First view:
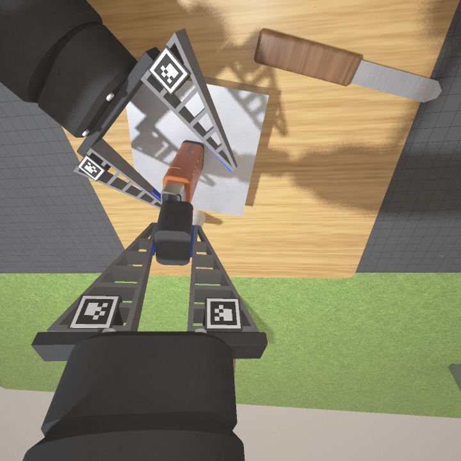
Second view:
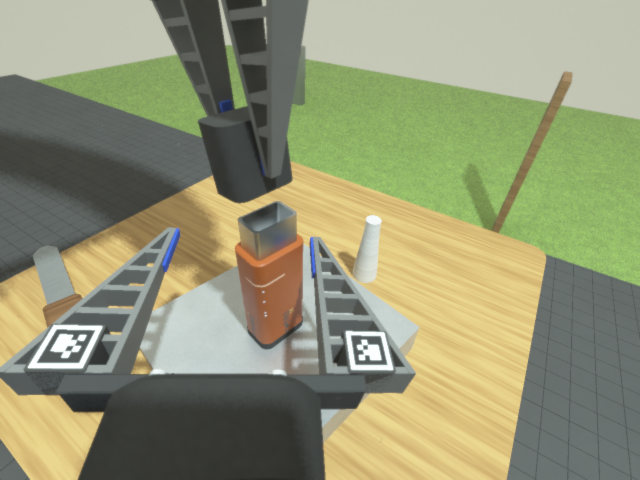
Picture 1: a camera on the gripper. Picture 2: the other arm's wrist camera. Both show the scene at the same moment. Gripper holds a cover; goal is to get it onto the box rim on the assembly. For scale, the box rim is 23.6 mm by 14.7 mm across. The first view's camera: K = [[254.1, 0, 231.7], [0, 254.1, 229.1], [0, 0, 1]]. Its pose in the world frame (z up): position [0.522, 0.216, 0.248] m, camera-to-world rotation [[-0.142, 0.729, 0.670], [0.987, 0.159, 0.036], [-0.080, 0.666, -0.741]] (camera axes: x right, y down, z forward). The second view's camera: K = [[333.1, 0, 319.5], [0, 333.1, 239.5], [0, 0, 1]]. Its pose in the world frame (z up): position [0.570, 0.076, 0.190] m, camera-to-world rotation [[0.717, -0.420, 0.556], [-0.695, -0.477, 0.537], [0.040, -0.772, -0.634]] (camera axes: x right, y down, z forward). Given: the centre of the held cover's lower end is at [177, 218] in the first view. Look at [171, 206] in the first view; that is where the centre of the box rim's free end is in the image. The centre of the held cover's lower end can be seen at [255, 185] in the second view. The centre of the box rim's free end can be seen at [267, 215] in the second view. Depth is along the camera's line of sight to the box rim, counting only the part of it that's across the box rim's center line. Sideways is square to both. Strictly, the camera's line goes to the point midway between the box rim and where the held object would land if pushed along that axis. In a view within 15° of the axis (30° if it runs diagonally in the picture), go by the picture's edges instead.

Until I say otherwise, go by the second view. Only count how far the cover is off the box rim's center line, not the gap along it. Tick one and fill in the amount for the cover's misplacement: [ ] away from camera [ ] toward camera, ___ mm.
Away from camera, 6 mm
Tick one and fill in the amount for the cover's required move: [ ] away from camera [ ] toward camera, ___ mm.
Toward camera, 6 mm
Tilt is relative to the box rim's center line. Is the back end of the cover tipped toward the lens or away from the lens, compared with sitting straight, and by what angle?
Away from the lens, 6°
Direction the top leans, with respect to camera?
Away from the camera.
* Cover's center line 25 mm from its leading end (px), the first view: [173, 243]
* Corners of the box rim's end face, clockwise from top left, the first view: [160, 190], [181, 194], [181, 219], [161, 216]
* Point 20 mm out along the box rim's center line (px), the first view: [163, 223]
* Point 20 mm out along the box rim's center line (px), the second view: [264, 175]
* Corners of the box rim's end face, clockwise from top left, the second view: [235, 218], [278, 199], [298, 213], [255, 234]
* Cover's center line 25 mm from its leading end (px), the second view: [243, 127]
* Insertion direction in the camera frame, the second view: [-0.04, 0.77, 0.63]
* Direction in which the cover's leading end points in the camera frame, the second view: [0.08, 0.82, 0.56]
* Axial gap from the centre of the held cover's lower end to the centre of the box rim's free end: 12 mm
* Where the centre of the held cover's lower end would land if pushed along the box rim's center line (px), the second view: [258, 208]
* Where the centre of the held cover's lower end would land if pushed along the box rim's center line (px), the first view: [181, 207]
